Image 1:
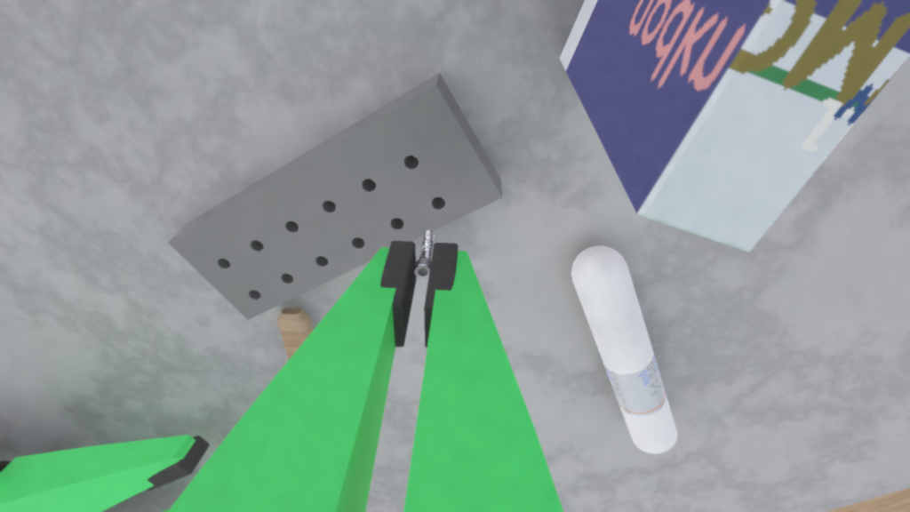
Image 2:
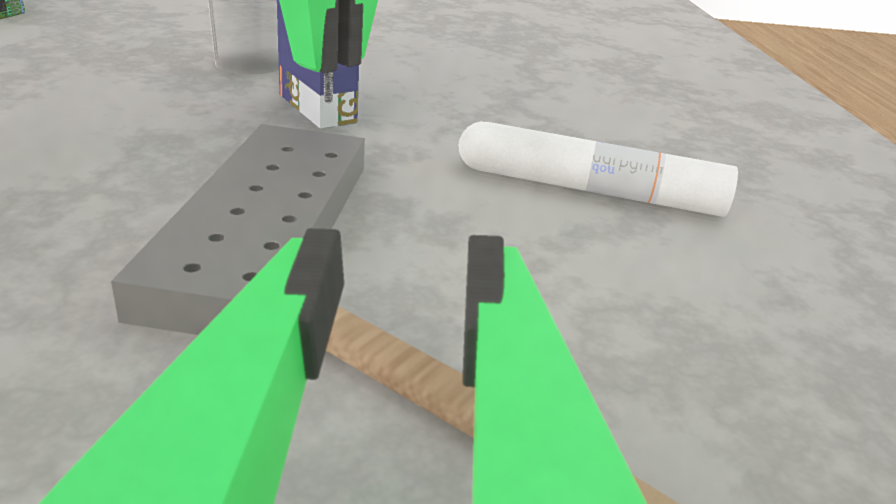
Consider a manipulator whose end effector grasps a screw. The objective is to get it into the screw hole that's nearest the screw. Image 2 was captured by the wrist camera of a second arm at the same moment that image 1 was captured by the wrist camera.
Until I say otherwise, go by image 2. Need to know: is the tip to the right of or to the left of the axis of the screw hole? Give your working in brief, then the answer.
Tip at (328, 101), screw hole at (331, 154)
Gap along the axis ≈ 19.0 mm
Pushed straight in, it lands at (328, 155)
Its miss has a component of 3.2 px to the left
Scale that way ≈ 2.97 px/mm
Offset = 3.2 / 2.97 = 1.1 mm
So: left
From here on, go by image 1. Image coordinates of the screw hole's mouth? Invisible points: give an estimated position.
(438, 203)
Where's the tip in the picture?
(429, 234)
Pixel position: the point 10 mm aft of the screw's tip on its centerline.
(425, 254)
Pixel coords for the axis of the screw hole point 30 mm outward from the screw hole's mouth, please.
(428, 258)
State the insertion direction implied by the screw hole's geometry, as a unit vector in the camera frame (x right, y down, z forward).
[0.05, -0.56, 0.83]
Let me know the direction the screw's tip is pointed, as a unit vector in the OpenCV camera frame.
[0.05, -0.56, 0.83]
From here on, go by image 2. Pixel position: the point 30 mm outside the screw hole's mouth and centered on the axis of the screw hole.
(332, 68)
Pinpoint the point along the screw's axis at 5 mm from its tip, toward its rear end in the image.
(328, 87)
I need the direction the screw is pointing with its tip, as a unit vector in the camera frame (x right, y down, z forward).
[-0.10, 0.85, 0.52]
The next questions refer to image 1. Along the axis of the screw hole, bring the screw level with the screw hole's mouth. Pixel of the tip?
(435, 201)
